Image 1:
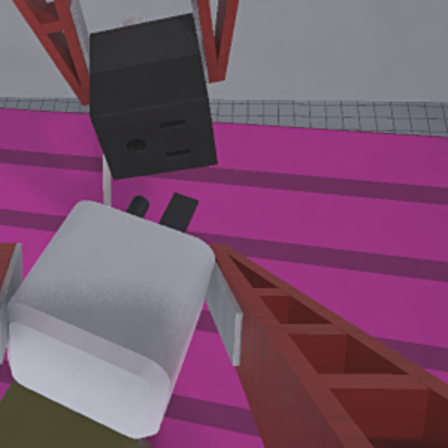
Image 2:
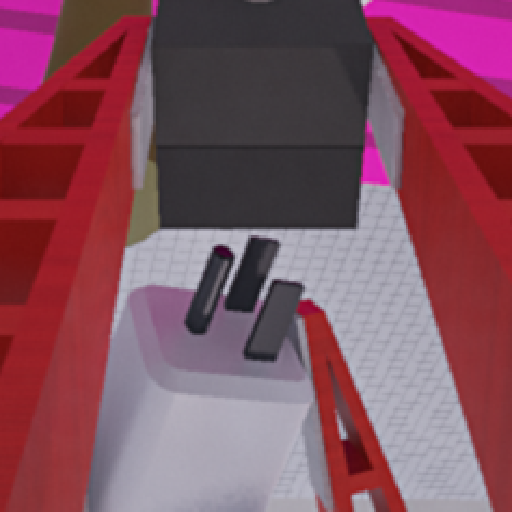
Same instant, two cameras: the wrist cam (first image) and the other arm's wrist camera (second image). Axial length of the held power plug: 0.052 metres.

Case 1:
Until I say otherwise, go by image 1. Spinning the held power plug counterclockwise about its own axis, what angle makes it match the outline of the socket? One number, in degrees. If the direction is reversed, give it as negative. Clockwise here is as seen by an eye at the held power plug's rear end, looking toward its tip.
15
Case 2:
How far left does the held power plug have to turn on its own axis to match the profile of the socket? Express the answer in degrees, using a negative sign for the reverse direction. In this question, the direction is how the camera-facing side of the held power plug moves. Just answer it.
15
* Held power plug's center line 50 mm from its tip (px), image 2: (161, 485)
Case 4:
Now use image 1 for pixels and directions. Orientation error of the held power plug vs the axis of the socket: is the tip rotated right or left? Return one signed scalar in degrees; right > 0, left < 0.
22
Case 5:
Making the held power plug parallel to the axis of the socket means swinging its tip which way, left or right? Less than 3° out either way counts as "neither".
Left
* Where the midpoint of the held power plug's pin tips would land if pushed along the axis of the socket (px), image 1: (156, 143)
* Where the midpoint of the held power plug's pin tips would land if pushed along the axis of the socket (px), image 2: (255, 164)
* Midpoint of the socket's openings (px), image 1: (156, 142)
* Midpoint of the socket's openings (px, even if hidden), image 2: (255, 164)
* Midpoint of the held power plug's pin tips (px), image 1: (163, 208)
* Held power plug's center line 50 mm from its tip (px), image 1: (79, 374)
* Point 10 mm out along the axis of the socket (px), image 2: (254, 207)
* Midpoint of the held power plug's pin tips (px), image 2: (253, 255)
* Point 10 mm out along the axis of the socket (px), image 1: (159, 171)
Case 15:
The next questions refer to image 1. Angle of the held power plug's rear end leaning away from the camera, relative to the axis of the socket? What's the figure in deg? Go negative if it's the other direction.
-16
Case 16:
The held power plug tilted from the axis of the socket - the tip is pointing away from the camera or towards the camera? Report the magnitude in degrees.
Away, 16°
